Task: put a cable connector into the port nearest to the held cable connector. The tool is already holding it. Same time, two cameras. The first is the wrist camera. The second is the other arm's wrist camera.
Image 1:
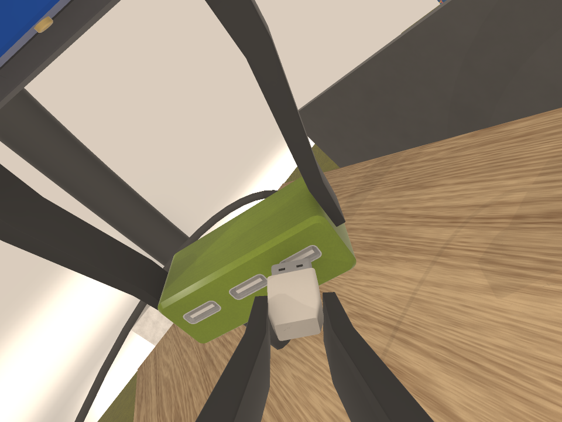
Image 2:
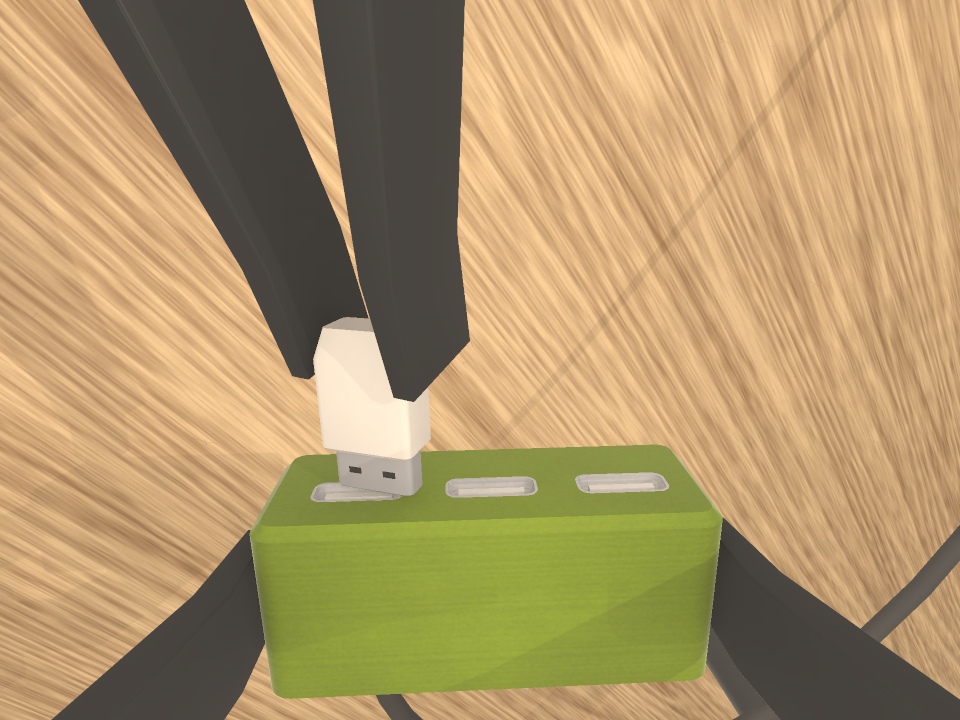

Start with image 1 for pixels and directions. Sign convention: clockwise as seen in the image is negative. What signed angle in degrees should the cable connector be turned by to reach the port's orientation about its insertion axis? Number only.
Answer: 21
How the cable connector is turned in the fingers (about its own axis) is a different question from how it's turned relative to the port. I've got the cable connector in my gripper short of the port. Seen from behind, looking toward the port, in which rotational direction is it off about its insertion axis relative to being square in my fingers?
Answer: Counter-clockwise
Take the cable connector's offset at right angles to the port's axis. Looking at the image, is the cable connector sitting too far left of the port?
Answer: Yes
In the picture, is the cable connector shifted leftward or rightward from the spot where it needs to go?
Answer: It's shifted leftward.
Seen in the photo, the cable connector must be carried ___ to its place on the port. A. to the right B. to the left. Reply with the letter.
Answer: A
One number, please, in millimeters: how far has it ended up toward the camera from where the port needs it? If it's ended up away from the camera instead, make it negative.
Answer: -2.2 mm
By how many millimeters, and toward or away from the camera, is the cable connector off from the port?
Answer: 2.2 mm away from the camera.
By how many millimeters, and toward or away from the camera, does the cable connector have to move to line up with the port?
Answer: 2.2 mm toward the camera.
